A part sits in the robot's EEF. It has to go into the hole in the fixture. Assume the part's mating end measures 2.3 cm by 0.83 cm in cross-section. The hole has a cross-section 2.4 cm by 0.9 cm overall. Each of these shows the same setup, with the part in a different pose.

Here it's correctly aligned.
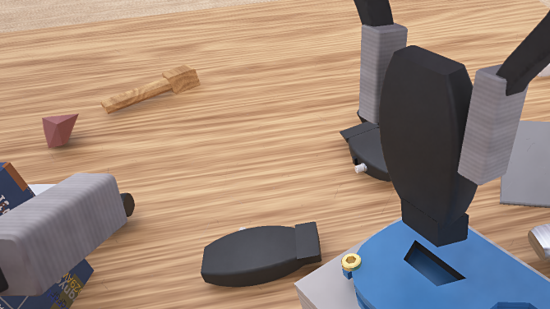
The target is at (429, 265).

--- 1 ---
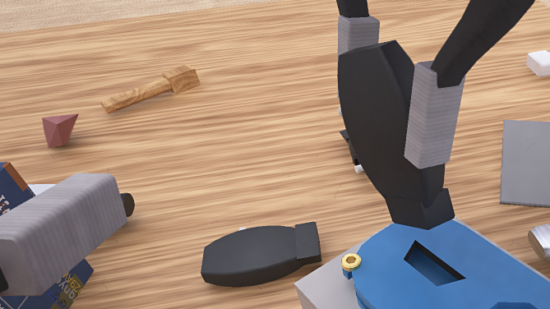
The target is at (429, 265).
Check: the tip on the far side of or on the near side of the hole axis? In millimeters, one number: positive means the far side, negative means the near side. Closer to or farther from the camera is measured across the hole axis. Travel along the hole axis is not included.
+4.4

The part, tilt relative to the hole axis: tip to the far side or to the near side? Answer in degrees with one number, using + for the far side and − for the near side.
-15.2
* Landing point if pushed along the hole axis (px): (420, 255)

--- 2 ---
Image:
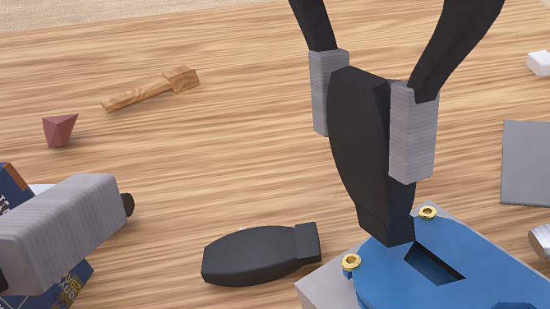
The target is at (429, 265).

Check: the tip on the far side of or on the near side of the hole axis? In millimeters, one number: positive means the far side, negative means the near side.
+8.3

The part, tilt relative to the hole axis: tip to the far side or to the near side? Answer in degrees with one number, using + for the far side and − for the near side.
-3.8
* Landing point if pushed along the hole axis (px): (385, 249)

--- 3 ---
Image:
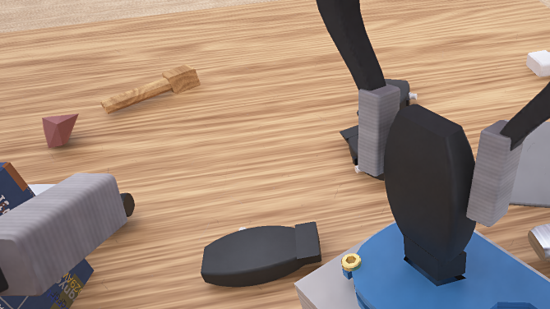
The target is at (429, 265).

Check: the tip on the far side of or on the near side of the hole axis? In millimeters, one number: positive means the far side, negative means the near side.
0.0

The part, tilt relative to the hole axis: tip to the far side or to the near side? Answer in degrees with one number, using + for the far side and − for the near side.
0.0
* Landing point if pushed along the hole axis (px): (430, 265)

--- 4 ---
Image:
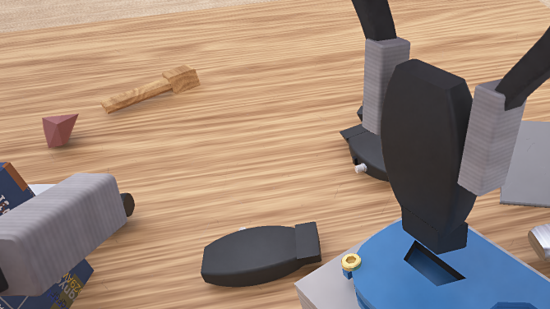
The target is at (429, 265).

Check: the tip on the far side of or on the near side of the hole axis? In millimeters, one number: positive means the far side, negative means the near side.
+0.2

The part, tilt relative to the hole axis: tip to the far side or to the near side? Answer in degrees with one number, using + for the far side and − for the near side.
-0.2
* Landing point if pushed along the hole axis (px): (429, 264)

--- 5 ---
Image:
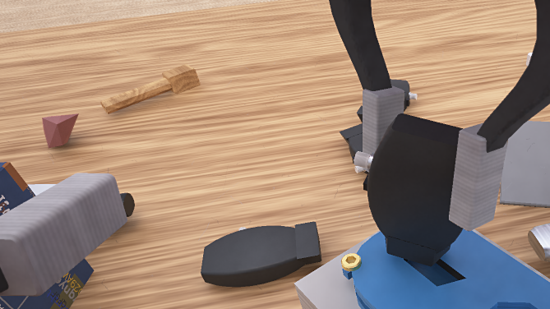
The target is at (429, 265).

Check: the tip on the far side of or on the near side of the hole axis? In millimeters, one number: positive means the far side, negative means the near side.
+4.8

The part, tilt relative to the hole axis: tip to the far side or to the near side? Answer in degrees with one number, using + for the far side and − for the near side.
+9.5
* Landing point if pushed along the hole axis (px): (413, 255)

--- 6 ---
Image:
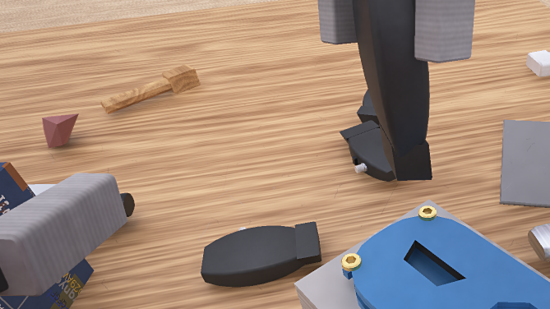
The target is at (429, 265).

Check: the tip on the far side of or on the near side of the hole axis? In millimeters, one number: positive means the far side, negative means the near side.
+0.7

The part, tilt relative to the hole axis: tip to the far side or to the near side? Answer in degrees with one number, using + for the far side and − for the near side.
-8.0
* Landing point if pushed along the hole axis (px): (410, 264)

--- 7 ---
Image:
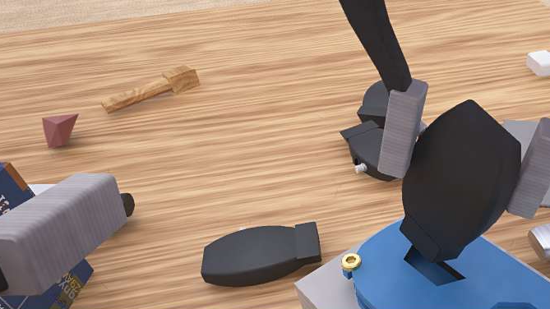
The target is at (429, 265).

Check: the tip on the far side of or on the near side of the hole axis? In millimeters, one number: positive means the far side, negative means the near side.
+5.0

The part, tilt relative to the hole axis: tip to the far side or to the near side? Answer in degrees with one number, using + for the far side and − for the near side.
+12.4
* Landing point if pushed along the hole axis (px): (423, 254)
